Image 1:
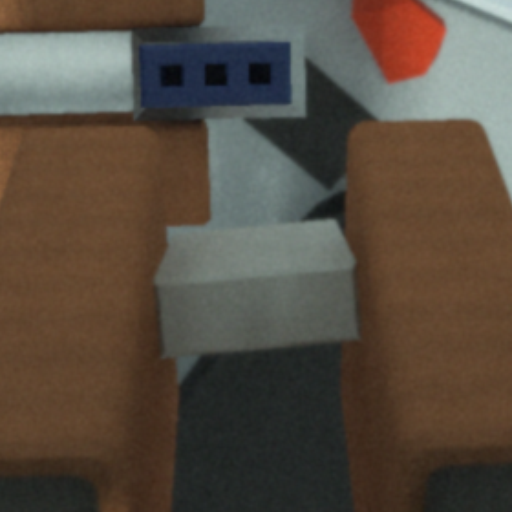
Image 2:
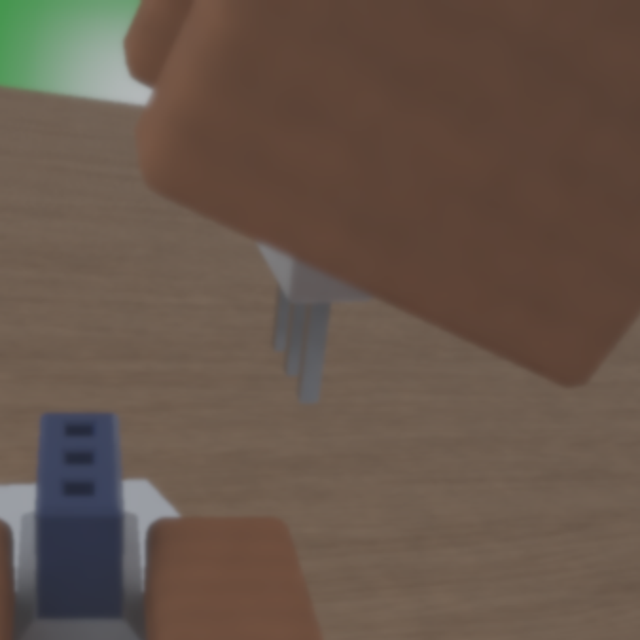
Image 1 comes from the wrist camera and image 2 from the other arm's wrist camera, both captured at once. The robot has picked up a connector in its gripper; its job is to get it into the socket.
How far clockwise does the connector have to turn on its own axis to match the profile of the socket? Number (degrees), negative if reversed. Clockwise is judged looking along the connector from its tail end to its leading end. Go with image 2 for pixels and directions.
4
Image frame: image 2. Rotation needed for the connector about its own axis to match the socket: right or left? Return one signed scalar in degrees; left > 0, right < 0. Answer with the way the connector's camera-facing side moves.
4
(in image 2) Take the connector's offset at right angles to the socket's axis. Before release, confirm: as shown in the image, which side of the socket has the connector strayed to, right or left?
Right
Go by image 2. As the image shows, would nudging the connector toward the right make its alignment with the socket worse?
Yes
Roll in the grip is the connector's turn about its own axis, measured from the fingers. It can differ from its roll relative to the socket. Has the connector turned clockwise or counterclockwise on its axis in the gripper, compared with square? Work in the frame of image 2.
Counterclockwise
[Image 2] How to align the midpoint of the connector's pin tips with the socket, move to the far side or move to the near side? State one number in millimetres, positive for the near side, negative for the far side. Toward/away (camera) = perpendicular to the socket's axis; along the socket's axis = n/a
4.2
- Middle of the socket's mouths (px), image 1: (215, 75)
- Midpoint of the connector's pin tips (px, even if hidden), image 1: (256, 241)
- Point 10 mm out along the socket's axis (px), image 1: (210, 78)
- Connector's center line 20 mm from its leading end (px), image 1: (257, 298)
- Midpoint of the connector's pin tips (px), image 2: (293, 372)
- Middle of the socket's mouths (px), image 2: (79, 456)
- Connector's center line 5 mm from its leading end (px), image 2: (302, 291)
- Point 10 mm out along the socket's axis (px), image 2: (79, 294)
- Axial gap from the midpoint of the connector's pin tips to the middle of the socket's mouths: 4.0 mm
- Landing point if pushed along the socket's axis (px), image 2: (286, 432)
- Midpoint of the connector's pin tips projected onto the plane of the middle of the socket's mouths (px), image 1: (256, 232)
